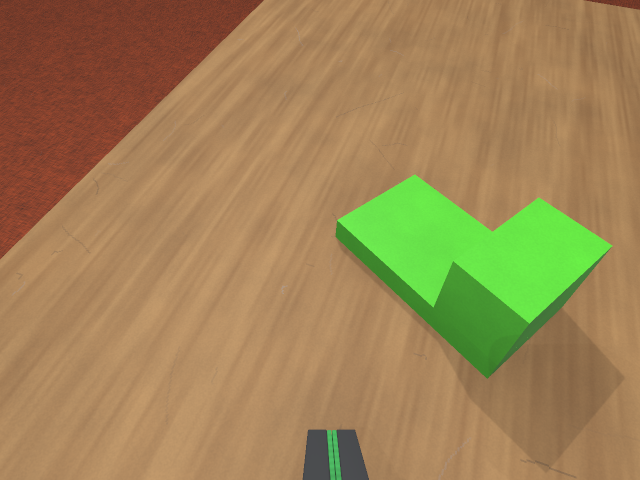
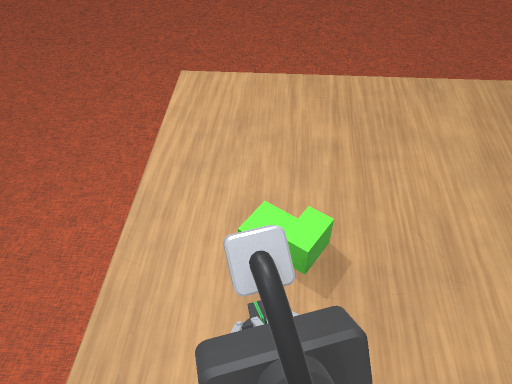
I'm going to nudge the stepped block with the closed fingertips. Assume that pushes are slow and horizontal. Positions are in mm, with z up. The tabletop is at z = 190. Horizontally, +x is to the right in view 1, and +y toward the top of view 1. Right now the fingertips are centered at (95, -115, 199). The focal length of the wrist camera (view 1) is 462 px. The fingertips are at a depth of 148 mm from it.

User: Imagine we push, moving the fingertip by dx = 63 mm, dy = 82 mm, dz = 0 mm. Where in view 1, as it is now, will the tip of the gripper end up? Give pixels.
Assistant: (470, 253)

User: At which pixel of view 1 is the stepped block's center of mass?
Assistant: (477, 269)

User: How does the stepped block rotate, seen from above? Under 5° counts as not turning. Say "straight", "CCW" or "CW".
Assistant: CW

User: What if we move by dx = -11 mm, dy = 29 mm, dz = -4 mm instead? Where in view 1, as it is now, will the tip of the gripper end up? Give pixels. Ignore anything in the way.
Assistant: (299, 369)
